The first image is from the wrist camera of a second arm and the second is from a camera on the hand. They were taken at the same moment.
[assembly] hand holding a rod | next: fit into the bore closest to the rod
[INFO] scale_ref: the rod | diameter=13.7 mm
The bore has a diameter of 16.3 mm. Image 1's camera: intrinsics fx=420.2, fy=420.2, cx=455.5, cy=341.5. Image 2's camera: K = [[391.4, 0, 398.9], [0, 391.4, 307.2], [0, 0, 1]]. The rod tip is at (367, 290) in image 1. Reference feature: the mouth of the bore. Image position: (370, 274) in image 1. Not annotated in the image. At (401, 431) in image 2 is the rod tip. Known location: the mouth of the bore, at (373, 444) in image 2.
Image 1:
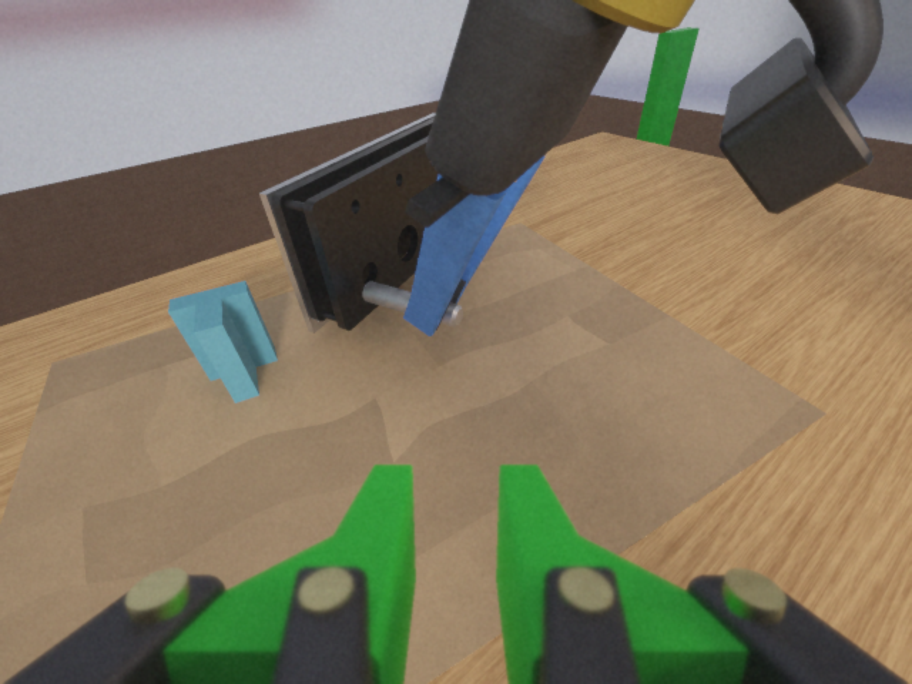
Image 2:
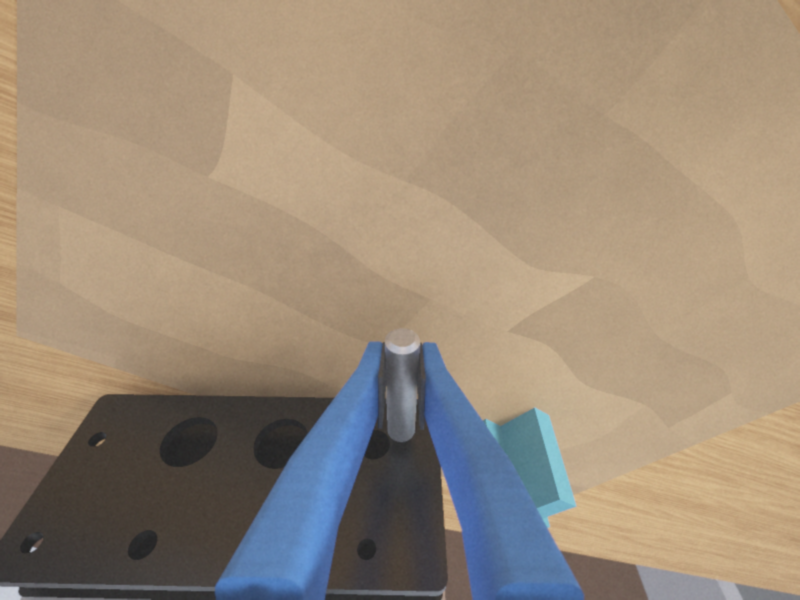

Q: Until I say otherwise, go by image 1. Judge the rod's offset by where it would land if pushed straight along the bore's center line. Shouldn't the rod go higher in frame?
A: Yes
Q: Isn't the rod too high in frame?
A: No
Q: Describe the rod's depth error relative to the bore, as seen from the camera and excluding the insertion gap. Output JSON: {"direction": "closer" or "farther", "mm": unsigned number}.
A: {"direction": "closer", "mm": 8.5}
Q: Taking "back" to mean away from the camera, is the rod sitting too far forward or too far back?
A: too far forward
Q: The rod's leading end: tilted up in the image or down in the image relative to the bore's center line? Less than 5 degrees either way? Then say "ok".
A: ok
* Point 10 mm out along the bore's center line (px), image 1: (381, 277)
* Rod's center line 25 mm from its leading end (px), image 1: (398, 299)
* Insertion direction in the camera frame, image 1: [-0.88, -0.27, 0.39]
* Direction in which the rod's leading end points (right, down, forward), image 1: [-0.88, -0.27, 0.39]
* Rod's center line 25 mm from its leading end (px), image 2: (401, 402)
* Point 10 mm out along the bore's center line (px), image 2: (373, 434)
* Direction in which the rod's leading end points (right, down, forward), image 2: [0.00, 0.74, 0.68]
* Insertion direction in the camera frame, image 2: [0.00, 0.74, 0.68]
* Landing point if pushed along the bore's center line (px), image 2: (401, 438)
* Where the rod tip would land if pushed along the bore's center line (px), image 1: (358, 288)
